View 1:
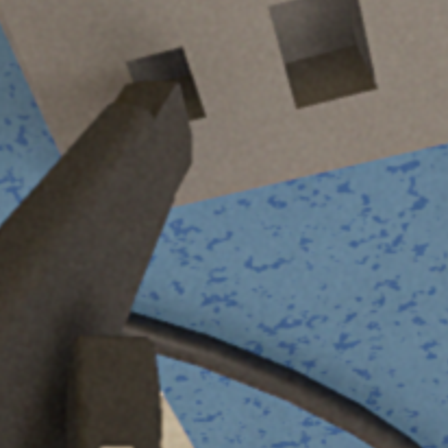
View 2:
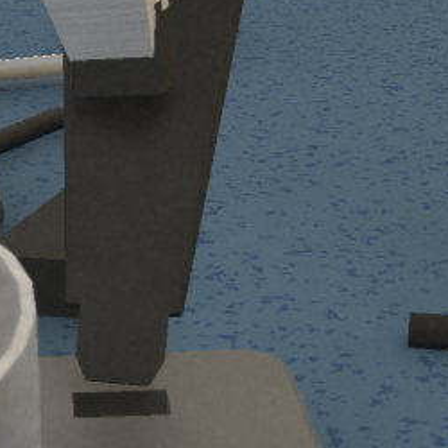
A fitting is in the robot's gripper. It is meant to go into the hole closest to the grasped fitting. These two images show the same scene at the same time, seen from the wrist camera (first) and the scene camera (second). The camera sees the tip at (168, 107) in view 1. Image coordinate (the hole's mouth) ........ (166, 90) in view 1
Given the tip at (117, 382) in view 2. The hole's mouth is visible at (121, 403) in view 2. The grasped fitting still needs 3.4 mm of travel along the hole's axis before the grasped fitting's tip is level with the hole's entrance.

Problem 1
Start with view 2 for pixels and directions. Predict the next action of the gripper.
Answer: Tilt the fitting's rear end 6° to the left and 27° toward the viewer, pivoting on its tip. Roll it 2° anticlockwise, as seen from its rear end. Move the fitting 0.5 mm to the right. Then slide it straight in.
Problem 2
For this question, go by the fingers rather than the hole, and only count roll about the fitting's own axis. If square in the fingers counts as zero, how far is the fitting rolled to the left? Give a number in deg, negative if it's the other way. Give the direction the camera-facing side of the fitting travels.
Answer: -22
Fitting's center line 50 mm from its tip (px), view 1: (3, 382)
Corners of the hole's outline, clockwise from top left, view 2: (72, 392), (166, 389), (171, 414), (74, 418)
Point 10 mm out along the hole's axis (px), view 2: (120, 343)
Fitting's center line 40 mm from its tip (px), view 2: (140, 125)
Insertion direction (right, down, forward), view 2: [0.03, 0.93, 0.37]
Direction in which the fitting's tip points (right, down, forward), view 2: [-0.09, 0.99, -0.09]
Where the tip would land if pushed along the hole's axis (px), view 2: (117, 402)
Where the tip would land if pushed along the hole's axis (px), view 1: (166, 92)
